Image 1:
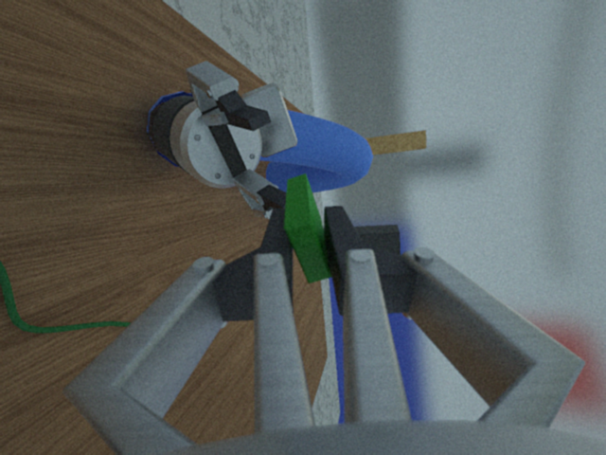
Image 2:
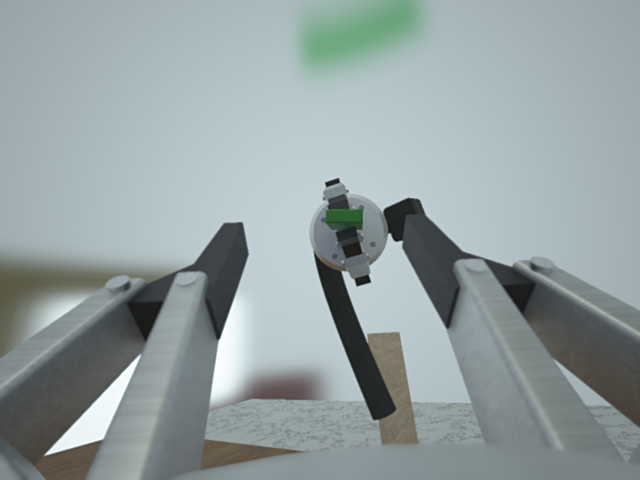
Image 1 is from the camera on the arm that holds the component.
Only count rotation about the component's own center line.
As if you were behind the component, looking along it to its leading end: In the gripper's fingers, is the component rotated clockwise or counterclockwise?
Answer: Counterclockwise
